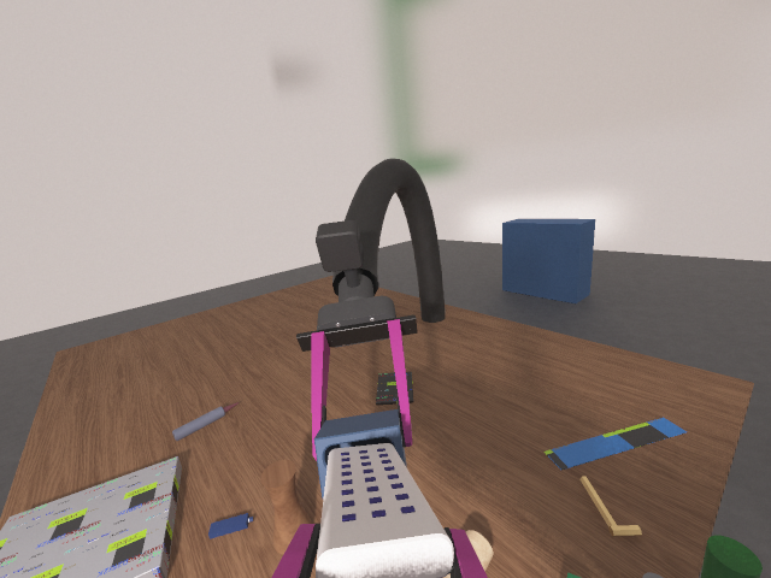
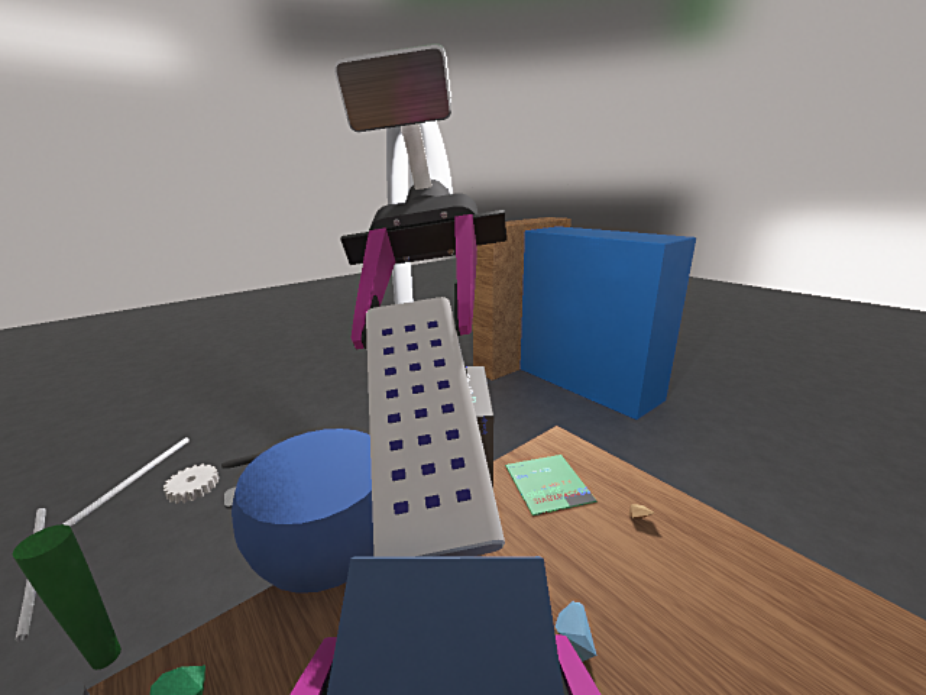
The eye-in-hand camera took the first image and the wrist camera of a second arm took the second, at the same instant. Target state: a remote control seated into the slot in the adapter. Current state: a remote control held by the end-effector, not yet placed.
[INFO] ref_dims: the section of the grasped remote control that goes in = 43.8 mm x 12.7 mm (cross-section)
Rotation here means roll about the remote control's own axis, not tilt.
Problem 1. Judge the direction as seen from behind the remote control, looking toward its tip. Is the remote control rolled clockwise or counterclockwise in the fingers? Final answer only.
counterclockwise
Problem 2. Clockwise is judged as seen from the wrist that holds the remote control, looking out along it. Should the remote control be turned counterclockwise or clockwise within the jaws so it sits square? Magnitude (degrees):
clockwise, 5.7°
